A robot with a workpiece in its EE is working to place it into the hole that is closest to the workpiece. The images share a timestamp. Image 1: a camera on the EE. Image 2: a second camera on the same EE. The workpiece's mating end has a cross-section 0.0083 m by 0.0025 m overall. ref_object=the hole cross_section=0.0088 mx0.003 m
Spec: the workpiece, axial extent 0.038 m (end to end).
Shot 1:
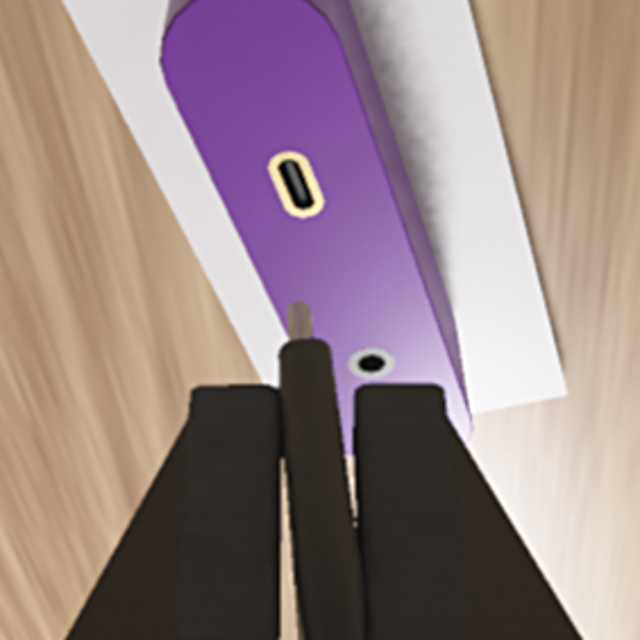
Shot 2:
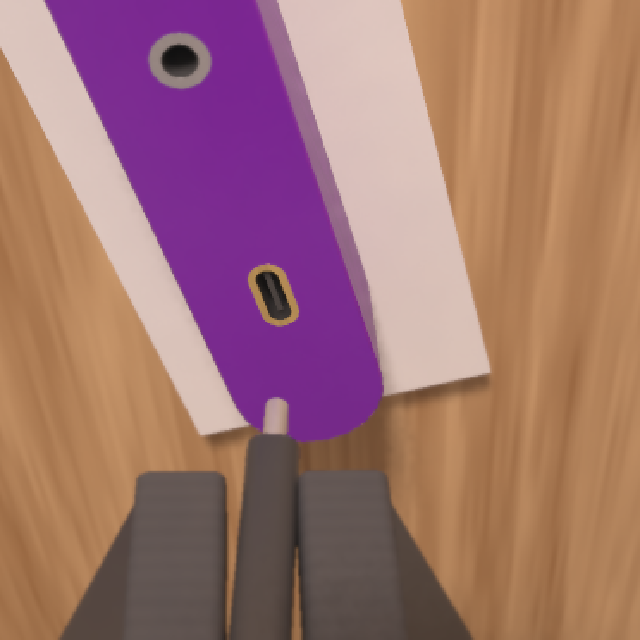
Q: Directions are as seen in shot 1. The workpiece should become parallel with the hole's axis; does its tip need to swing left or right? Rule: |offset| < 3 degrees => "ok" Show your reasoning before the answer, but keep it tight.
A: Tip at [298, 325]
30 mm back along its center line: [327, 589]
If it were straight, that would be at [299, 589]
The difference has a component of 27.5 px right
At about 11.63 px/mm, that's 27.5 / 11.63 = 2.4 mm
Its rear end leans asin(2.4 / 30) = 5° that way, so its tip points left
Answer: right

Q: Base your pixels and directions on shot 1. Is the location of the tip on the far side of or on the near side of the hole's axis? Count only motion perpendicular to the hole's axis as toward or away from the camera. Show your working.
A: Shot 1: tip at [298, 325], hole at [296, 184]
Shot 2: tip at [276, 422], hole at [273, 295]
Let g be the gap along the axis, d the offset away from shot 1's camera, and s the offset to the right in shot 1
s ≈ 0.2 mm
In shot 1 it looks 15.3 mm out along the axis: 0.65 g + 0.76 d = 15.3
In shot 2 it looks 14.1 mm out along the axis: 0.66 g - 0.75 d - 0.03 s = 14.1
Solving: g = 22.4 mm, d = 0.9 mm
Answer: far side

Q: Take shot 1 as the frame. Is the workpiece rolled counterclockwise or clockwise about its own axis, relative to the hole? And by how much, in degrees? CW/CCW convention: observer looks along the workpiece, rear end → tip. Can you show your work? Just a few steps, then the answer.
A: Across its tip, its midline runs from [287, 326] to [310, 324]
Matched to the hole, that would run from [287, 328] to [309, 322]
So it's rolled about 17° clockwise
Answer: clockwise, 17 degrees

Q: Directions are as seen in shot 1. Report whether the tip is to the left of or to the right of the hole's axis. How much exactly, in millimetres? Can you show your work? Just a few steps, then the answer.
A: Tip at [298, 325], hole at [296, 184]
Gap along the axis ≈ 22.5 mm
Pushed straight in, it lands at [298, 190]
Its miss has a component of 1.9 px right
Scale that way ≈ 7.97 px/mm
Offset = 1.9 / 7.97 = 0.2 mm
Answer: right, 0.2 mm
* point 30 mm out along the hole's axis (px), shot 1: [296, 374]
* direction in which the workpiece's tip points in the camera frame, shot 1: [-0.08, -0.61, 0.78]
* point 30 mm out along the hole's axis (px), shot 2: [280, 482]
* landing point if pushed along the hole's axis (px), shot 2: [272, 290]
